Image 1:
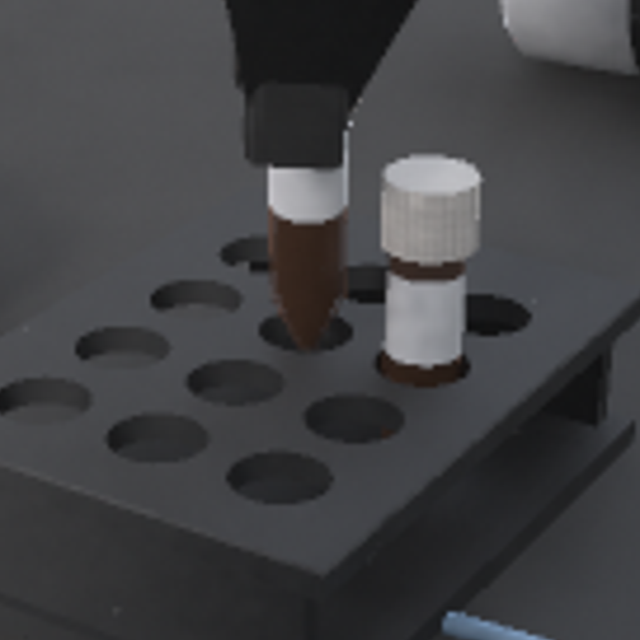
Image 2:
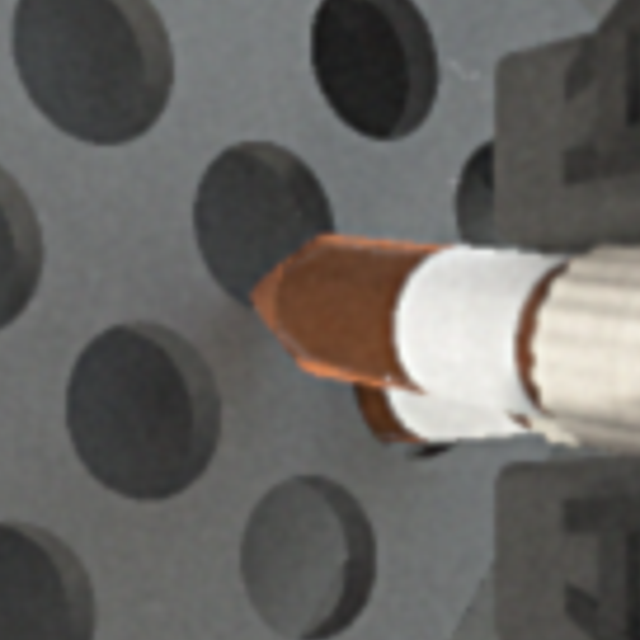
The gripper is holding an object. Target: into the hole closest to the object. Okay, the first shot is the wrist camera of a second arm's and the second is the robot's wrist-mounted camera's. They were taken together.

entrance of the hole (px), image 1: (306, 331)
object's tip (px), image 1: (307, 346)
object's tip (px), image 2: (266, 296)
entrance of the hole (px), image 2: (266, 226)
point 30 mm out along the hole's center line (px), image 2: (560, 159)
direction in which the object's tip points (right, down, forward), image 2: [-0.64, -0.19, 0.74]
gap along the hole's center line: 0.4 mm
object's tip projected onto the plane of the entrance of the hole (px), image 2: (263, 297)
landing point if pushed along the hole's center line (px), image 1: (307, 348)

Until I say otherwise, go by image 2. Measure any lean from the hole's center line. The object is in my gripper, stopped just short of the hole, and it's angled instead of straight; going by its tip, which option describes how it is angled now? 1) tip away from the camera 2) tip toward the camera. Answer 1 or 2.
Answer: 1

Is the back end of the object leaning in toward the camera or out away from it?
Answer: toward

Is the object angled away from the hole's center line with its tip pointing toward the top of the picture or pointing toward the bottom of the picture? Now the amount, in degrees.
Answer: up, 10°

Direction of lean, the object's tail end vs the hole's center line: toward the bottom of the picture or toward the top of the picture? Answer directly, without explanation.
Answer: down

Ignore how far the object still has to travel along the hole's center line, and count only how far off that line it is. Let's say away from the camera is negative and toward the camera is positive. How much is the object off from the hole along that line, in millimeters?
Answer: +1.6 mm

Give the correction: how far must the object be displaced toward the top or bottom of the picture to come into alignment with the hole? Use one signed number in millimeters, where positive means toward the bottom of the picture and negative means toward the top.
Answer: -4.7 mm

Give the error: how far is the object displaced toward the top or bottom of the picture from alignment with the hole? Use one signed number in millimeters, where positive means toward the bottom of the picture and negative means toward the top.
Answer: +4.7 mm
